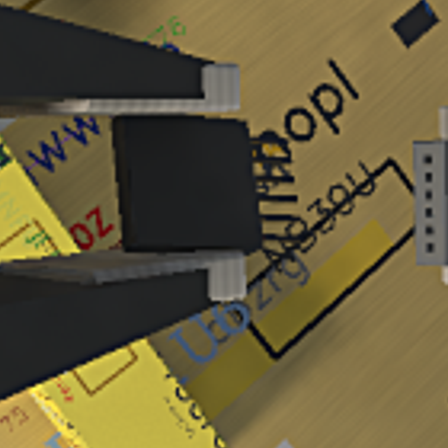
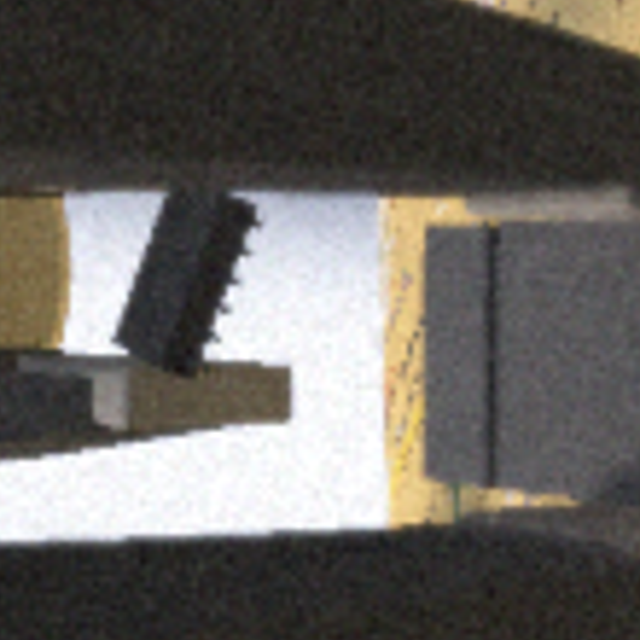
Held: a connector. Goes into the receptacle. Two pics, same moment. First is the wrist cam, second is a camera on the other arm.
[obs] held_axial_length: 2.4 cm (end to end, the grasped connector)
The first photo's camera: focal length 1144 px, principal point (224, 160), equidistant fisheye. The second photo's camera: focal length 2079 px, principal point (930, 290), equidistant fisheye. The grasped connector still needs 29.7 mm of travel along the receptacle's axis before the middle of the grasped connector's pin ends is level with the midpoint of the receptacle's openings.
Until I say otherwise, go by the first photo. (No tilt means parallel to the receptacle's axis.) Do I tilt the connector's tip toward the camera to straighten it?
No.

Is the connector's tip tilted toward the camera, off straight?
Yes.

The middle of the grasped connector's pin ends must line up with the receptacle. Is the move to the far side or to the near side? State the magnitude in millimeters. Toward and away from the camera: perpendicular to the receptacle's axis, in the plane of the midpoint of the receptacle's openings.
0.6 mm to the far side

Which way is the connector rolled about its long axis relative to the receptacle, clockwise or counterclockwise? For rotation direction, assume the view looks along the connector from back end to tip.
Counterclockwise

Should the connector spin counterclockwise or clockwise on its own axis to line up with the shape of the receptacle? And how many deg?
18 degrees clockwise

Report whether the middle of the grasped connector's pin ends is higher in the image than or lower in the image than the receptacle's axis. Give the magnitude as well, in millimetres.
3.6 mm higher

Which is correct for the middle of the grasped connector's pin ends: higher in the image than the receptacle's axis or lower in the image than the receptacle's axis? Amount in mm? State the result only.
3.6 mm higher

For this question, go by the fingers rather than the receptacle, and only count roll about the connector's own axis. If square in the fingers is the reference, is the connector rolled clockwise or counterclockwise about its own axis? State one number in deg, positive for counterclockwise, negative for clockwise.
19

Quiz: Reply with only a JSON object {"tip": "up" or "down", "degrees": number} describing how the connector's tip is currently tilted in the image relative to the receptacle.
{"tip": "down", "degrees": 7}

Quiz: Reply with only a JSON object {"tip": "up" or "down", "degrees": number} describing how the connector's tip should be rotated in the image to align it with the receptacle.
{"tip": "up", "degrees": 7}
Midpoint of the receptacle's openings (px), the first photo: (428, 203)
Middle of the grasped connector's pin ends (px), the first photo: (294, 190)
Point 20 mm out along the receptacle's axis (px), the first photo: (342, 213)
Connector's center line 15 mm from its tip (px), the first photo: (190, 184)
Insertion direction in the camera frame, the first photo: [0.71, -0.04, 0.71]
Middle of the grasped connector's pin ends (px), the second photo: (232, 295)
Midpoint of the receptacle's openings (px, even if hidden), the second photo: (449, 351)
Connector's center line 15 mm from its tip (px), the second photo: (182, 277)
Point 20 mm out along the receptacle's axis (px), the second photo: (298, 343)
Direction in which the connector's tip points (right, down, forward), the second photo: [0.60, 0.11, -0.79]
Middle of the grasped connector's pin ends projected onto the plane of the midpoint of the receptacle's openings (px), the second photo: (446, 301)
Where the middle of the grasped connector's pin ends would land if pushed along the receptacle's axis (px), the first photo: (429, 178)

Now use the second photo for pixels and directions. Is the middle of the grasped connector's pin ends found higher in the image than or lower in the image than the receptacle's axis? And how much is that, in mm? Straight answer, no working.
3.6 mm higher

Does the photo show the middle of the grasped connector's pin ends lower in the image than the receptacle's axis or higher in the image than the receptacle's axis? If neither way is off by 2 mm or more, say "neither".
Higher

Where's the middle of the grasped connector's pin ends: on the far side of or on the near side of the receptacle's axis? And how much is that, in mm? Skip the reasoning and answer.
0.4 mm to the near side
